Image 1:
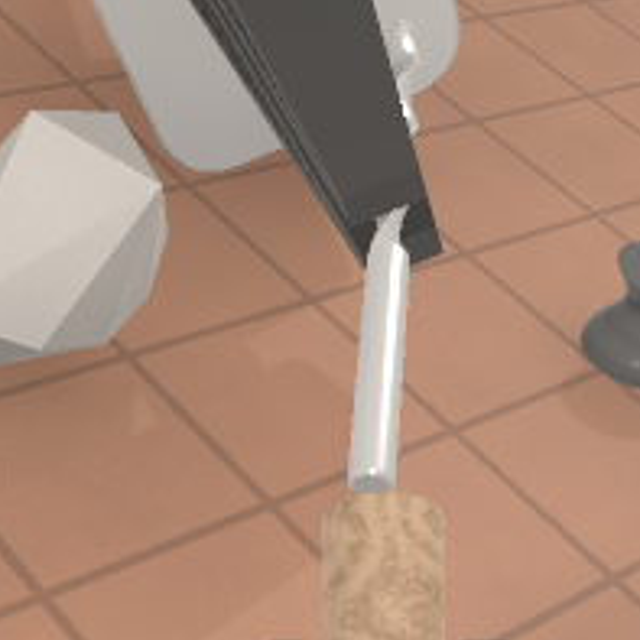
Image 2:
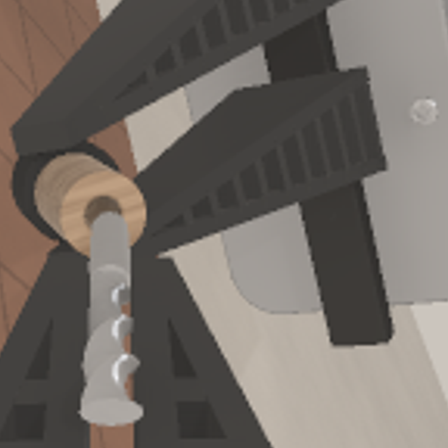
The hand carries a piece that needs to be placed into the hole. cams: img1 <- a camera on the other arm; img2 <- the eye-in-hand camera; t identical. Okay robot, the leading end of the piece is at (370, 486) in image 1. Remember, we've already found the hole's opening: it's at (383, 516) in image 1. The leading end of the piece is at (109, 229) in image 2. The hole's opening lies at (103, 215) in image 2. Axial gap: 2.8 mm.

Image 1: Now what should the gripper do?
Swing the piece's tail end 4° to the left and 13° nearer to the camera, pivoting on its leading end. Shift the piece 1.0 mm to the right. Then guide it straight in.
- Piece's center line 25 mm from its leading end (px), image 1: (387, 267)
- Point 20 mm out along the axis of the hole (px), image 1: (382, 299)
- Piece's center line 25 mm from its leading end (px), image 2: (110, 284)
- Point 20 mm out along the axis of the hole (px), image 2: (152, 252)
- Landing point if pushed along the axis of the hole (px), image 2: (103, 224)
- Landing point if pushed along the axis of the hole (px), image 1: (370, 518)
